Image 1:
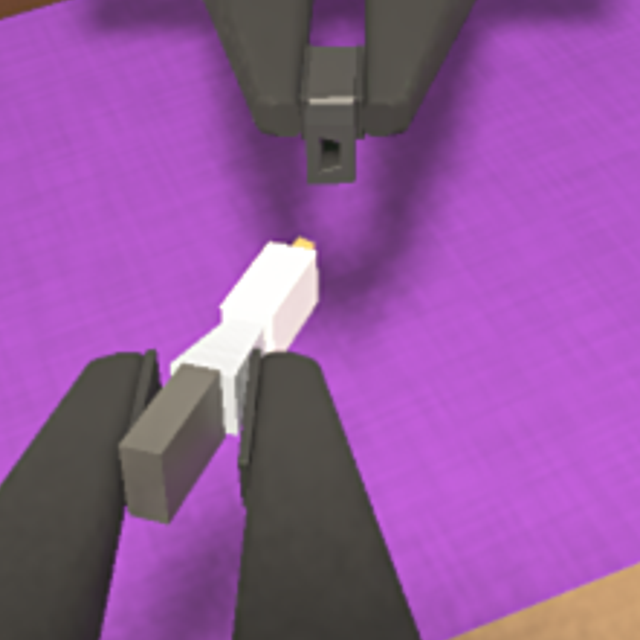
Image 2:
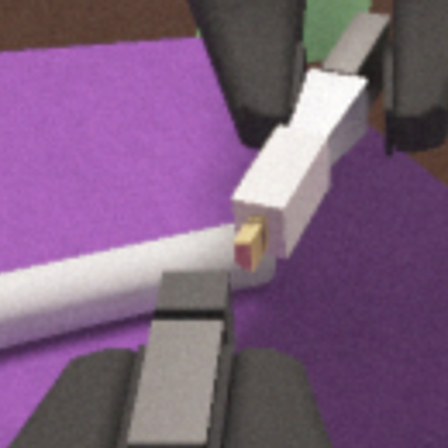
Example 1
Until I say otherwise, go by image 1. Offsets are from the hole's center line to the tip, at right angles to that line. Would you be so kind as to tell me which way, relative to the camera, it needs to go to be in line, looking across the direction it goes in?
Toward the camera

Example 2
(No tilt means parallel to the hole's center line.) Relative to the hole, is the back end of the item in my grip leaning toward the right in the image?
No

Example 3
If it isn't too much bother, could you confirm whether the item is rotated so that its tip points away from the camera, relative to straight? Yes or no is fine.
Yes

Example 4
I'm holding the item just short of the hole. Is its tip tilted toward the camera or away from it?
Away from the camera.

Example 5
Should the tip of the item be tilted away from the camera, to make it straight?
No

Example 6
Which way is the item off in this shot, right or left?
It's off to the left.

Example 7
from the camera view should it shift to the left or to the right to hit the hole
to the right
